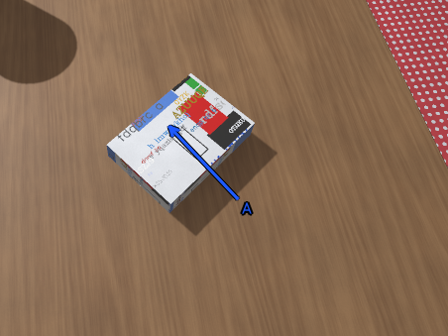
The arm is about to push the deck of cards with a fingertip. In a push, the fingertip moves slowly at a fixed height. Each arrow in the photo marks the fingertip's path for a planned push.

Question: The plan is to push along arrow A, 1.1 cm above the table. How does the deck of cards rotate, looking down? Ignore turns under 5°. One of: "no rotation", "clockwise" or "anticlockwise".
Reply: no rotation
